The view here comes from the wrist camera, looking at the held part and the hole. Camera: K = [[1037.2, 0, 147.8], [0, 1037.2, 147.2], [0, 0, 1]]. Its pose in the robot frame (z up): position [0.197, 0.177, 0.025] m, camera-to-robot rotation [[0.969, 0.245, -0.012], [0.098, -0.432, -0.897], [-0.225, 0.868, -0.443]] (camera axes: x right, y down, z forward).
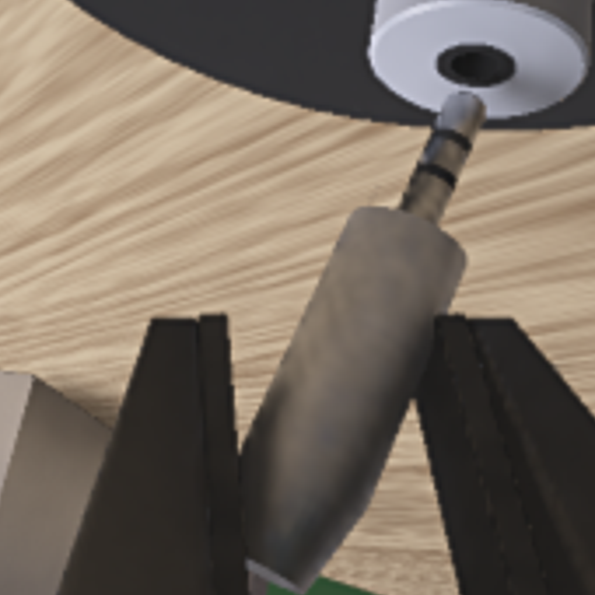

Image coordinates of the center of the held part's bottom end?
(468, 100)

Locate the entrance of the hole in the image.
(475, 65)

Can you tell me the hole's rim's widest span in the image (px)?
50 px

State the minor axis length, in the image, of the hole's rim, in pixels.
27 px

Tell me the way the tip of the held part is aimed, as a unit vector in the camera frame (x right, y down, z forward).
[0.46, -0.80, 0.38]

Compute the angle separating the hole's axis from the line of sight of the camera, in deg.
56 degrees

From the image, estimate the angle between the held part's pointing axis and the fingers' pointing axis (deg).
36 degrees

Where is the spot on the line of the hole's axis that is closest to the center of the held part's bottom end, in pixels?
(472, 93)

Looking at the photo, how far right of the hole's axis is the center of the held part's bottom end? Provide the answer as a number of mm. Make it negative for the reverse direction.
-0.2

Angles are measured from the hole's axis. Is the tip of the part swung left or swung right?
It's swung right.

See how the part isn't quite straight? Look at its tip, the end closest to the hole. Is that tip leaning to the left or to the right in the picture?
Right

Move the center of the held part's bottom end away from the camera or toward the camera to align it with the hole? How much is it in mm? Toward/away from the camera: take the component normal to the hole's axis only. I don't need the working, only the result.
Toward, 1.1 mm

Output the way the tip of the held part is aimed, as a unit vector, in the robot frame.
[0.25, 0.05, -0.97]

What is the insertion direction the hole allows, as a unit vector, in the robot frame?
[0.00, 0.00, -1.00]

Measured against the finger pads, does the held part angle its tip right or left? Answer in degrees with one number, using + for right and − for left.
28

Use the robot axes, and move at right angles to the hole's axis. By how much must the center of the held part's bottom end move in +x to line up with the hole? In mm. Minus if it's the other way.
-0.1

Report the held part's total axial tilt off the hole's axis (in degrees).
15 degrees
